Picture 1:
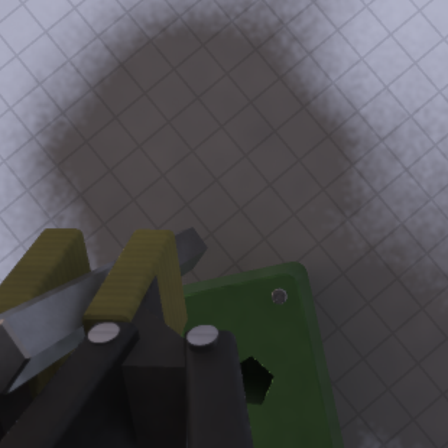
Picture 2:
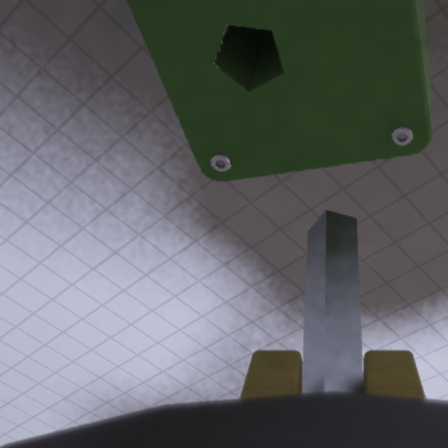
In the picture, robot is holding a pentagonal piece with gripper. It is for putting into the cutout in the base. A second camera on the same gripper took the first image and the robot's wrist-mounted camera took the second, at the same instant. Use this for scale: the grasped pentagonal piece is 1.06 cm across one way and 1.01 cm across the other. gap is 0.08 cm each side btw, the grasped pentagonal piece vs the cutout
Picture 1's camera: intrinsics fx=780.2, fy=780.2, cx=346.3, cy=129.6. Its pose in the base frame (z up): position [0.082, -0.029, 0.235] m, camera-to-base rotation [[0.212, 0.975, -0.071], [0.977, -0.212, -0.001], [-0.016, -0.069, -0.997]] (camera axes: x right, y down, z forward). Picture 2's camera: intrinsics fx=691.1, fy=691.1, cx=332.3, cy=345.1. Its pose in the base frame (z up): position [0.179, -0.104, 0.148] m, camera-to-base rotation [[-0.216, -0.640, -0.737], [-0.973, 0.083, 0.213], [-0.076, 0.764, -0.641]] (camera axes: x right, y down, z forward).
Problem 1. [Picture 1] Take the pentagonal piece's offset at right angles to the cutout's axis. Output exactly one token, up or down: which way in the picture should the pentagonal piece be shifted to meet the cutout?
down
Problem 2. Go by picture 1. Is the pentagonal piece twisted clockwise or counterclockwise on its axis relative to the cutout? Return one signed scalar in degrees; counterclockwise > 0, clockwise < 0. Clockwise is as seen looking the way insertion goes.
-12
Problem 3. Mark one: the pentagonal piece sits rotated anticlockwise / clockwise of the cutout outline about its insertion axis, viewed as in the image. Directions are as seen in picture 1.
clockwise
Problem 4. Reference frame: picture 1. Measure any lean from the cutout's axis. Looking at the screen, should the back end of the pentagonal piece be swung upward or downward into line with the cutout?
upward
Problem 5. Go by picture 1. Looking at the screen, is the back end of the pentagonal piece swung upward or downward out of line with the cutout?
downward
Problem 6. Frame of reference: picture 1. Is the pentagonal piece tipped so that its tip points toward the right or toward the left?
Its tip points toward the right.
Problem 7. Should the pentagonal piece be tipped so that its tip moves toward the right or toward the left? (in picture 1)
Its tip should move toward the left.
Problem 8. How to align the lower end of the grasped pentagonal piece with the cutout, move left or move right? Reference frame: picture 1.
right
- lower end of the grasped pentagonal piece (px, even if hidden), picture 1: (187, 247)
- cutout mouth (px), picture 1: (248, 382)
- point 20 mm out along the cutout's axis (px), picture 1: (236, 404)
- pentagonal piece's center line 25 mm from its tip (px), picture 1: (153, 266)
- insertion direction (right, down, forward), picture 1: [0.02, 0.07, 1.00]
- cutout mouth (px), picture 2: (249, 57)
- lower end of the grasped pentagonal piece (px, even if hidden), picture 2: (334, 229)
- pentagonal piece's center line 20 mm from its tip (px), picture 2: (334, 292)
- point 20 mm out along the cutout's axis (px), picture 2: (229, 120)
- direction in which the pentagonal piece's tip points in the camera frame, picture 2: [0.00, -0.71, 0.71]
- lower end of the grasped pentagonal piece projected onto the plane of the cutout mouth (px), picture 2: (336, 215)
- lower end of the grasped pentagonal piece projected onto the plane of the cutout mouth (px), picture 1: (190, 246)
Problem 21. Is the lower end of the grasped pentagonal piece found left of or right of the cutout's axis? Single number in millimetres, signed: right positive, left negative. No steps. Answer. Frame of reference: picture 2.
22.1
